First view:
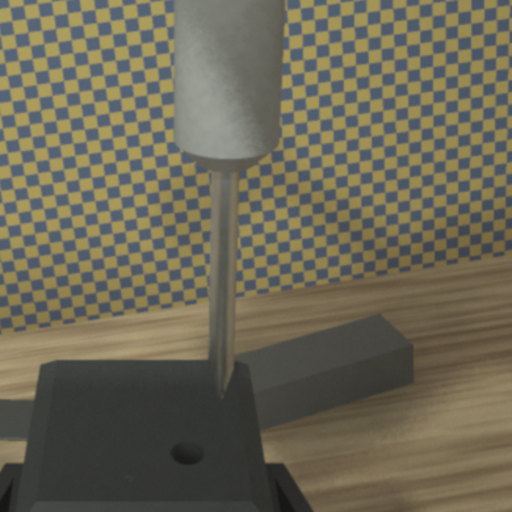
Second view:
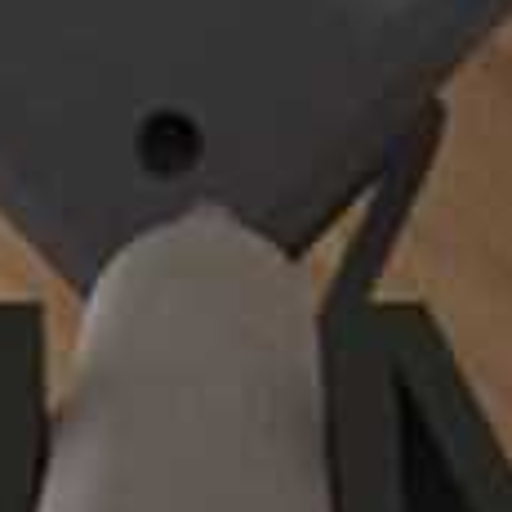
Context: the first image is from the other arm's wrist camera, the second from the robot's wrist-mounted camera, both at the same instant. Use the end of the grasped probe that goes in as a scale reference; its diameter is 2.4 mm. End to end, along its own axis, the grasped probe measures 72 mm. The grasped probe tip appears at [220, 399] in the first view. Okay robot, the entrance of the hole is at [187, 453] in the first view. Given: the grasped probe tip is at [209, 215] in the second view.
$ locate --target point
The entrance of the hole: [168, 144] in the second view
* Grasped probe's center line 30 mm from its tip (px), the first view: [227, 90]
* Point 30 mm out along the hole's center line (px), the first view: [193, 162]
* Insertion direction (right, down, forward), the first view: [0.00, 0.93, 0.36]
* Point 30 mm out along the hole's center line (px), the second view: [132, 295]
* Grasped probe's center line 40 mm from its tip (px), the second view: [192, 439]
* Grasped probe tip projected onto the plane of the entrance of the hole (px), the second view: [214, 187]
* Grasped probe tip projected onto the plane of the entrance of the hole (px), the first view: [218, 452]
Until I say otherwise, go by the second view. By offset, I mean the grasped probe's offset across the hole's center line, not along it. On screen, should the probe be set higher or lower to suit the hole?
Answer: higher
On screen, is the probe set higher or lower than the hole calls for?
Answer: lower
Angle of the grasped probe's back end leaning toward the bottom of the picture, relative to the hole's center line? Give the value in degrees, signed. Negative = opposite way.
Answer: -2
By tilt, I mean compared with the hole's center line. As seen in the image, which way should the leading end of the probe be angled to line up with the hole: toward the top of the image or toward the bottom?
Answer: top
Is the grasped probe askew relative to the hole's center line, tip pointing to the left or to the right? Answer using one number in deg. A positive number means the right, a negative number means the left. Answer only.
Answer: -1
